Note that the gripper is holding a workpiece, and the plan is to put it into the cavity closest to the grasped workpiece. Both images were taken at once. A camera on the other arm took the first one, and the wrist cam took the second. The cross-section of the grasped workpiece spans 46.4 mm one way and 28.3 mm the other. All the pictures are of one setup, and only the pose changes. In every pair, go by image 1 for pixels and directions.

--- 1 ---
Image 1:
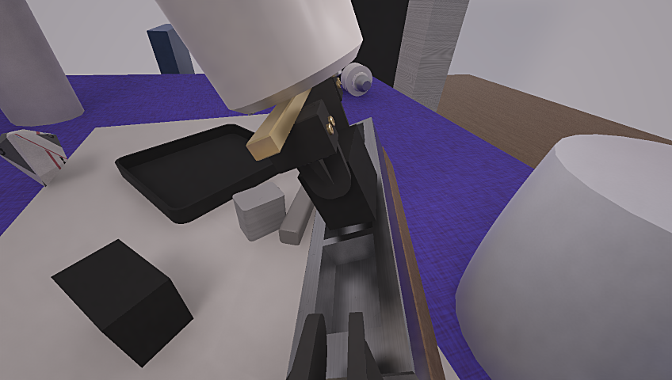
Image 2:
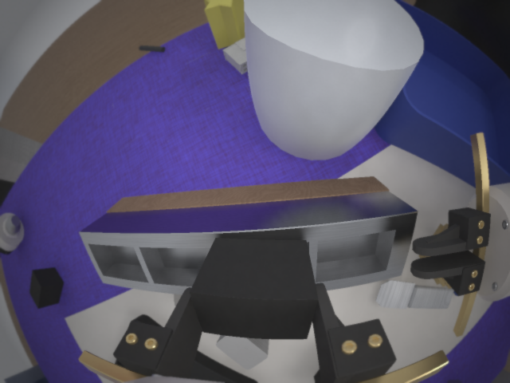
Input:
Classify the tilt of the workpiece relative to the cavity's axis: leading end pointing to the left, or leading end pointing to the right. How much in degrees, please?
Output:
0°

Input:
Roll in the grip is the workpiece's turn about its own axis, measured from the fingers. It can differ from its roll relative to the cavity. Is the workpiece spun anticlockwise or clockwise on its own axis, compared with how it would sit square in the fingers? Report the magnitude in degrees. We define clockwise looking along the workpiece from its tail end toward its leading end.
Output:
clockwise, 5°
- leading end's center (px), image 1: (355, 200)
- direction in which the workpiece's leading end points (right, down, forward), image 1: [0.41, 0.77, 0.49]

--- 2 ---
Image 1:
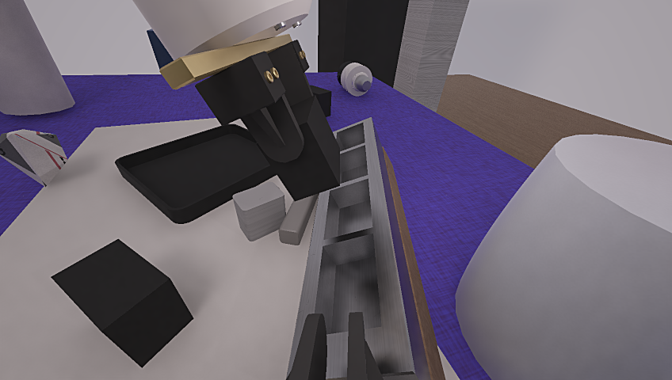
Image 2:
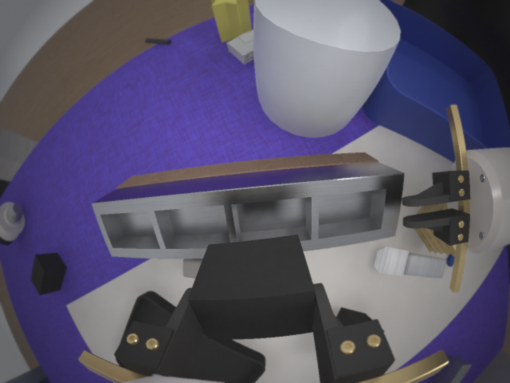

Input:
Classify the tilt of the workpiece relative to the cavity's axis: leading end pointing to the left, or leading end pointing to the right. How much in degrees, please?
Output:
0°

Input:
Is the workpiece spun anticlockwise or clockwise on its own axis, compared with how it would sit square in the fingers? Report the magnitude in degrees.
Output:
anticlockwise, 2°
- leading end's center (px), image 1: (319, 172)
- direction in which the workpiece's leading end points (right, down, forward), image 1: [0.40, 0.75, 0.53]

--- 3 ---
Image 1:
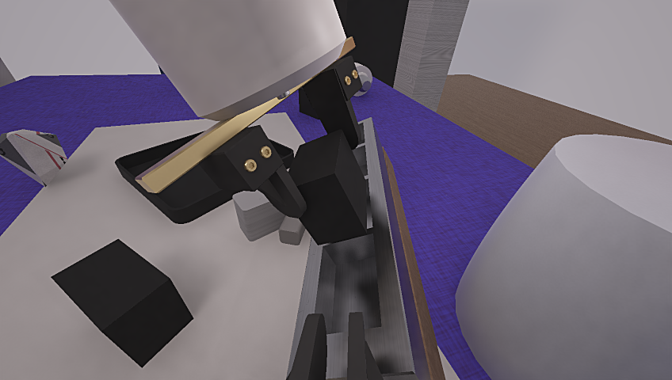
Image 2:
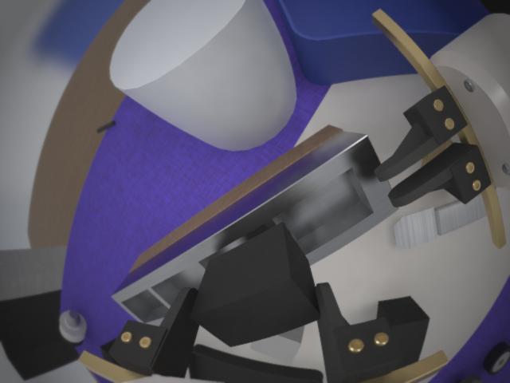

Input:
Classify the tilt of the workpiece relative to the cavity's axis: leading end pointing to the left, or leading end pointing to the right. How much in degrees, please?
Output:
right, 1°

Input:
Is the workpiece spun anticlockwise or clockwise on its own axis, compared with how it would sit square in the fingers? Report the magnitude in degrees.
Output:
anticlockwise, 28°
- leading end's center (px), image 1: (344, 210)
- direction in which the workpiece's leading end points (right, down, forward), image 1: [0.41, 0.74, 0.52]
